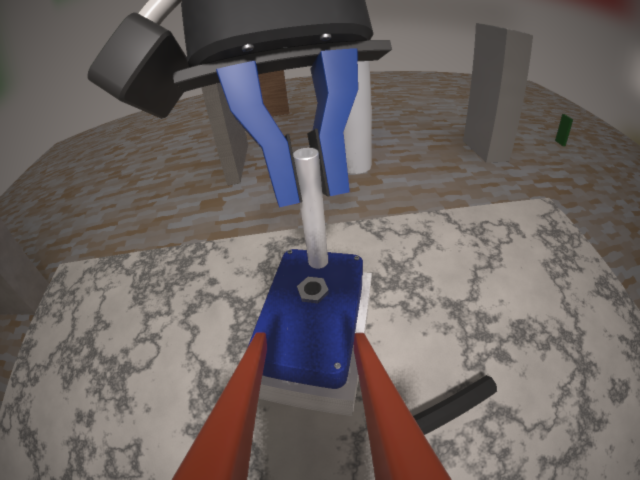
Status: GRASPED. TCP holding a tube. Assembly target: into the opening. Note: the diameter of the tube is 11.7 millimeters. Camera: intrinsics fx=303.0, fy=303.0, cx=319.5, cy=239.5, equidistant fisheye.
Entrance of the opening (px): (312, 288)
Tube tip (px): (318, 261)
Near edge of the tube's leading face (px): (319, 268)
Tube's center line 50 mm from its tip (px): (310, 190)
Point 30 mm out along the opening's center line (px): (308, 259)
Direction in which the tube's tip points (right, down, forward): [0.08, 0.73, 0.68]
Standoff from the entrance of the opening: 39.5 mm
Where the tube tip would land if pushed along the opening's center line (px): (323, 300)
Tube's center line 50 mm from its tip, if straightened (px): (310, 190)

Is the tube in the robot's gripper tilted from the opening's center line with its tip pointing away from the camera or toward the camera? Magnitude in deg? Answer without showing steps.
0°

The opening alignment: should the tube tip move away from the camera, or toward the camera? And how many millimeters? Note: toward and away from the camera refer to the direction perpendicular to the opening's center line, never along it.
Away, 11.8 mm

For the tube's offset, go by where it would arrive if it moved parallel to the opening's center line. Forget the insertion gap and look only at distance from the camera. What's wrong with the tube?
Too close to the camera.
